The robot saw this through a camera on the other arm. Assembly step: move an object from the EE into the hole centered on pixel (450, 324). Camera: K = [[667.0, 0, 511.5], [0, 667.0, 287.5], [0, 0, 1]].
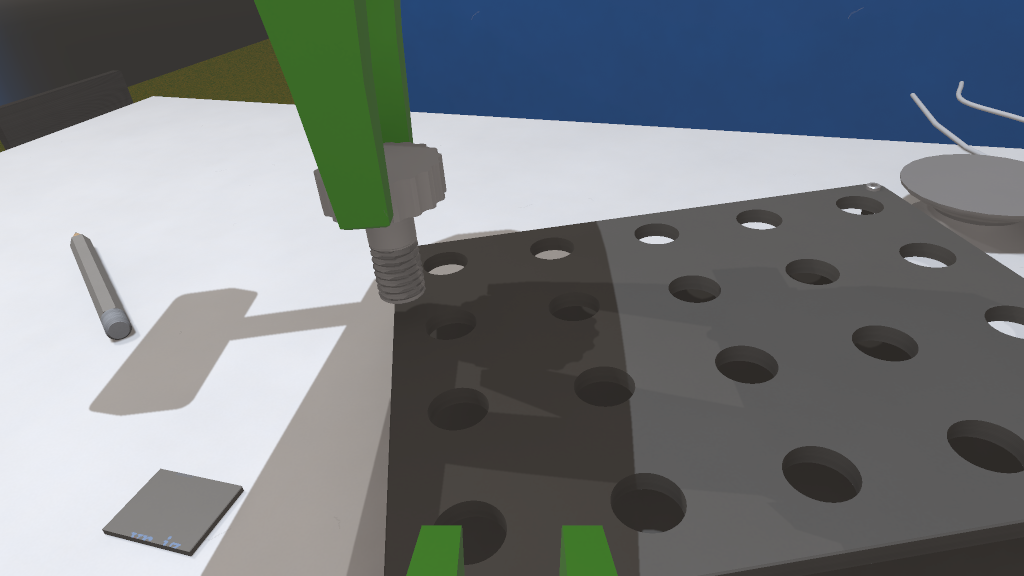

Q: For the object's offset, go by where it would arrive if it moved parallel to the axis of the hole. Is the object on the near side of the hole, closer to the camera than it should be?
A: No
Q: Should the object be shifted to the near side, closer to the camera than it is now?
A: Yes
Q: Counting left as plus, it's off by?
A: 13.7 mm
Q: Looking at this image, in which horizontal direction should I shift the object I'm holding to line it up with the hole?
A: To the right.
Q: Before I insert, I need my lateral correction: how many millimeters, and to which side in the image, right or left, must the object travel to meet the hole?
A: 13.7 mm, right
